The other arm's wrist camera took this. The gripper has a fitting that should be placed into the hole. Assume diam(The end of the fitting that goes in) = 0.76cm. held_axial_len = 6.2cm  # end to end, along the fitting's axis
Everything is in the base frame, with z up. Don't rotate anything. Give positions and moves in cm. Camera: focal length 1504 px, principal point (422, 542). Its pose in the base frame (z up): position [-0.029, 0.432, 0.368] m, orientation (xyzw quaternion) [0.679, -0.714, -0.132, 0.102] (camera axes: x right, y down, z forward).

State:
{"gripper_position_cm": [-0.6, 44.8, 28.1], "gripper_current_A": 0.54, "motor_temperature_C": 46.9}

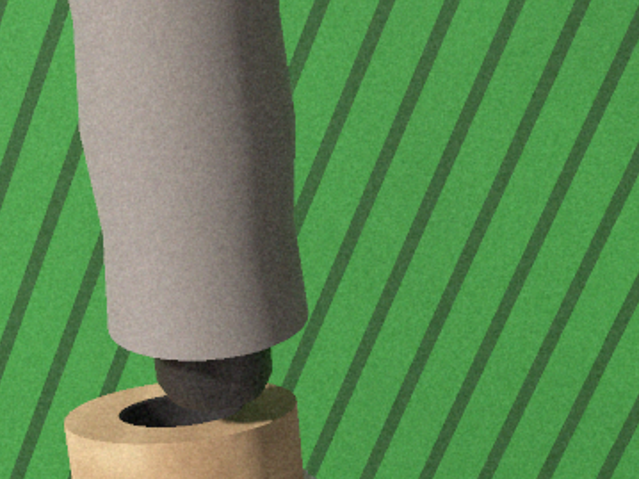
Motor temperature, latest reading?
46.9 C
